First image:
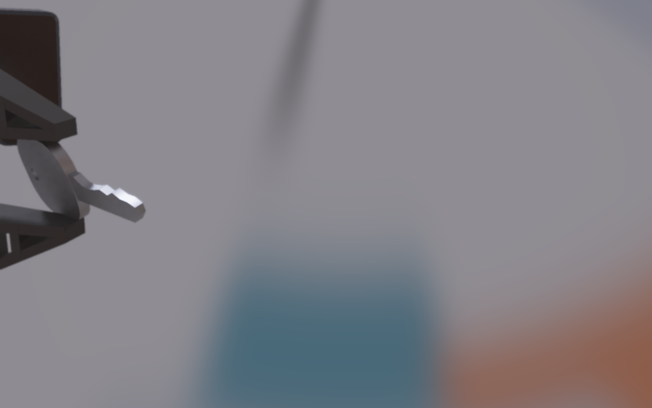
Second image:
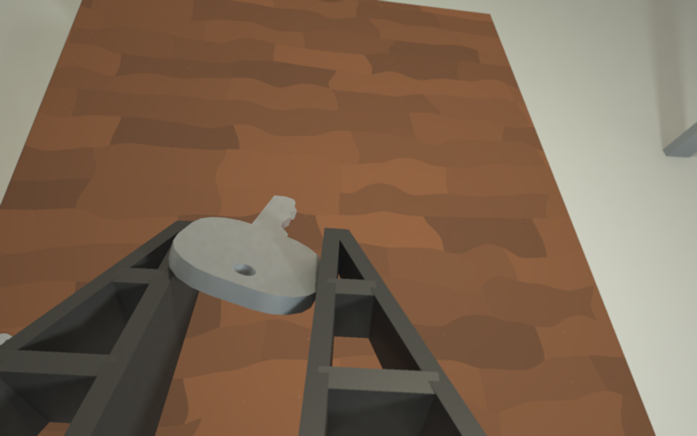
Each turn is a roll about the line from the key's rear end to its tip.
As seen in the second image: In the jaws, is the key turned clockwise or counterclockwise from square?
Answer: Clockwise
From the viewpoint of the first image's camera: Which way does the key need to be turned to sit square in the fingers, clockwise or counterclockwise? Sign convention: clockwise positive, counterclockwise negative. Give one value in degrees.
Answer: 18
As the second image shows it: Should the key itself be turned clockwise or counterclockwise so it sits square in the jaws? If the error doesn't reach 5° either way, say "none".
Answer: Counterclockwise
